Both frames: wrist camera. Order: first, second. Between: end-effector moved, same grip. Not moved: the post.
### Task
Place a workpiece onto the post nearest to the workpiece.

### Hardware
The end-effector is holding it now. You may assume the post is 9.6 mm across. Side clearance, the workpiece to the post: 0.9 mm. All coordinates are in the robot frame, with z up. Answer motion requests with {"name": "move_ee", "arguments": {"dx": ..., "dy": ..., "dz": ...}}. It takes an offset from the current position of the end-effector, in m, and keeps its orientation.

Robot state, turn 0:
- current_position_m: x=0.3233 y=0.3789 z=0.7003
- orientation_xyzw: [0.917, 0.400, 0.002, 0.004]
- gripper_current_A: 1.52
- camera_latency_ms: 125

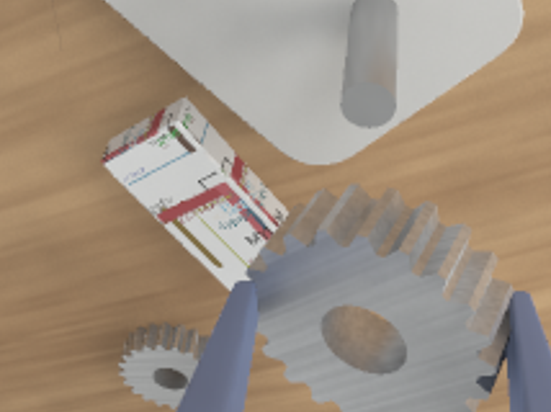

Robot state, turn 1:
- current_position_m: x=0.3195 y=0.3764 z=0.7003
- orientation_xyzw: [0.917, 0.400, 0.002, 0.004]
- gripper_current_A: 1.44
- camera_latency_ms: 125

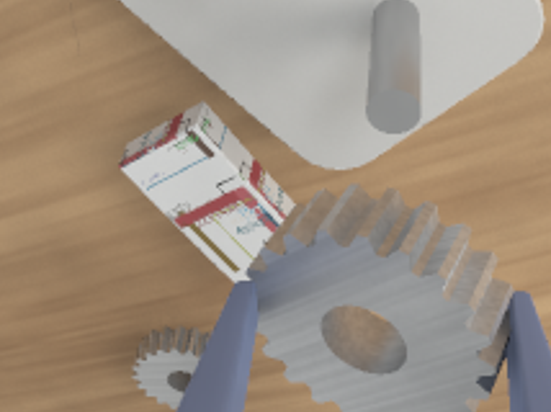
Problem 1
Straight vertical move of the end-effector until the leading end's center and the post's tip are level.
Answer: {"name": "move_ee", "arguments": {"dx": 0.0000, "dy": 0.0000, "dz": -0.0460}}
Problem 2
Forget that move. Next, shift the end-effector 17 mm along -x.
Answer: {"name": "move_ee", "arguments": {"dx": -0.0170, "dy": 0.0000, "dz": 0.0000}}
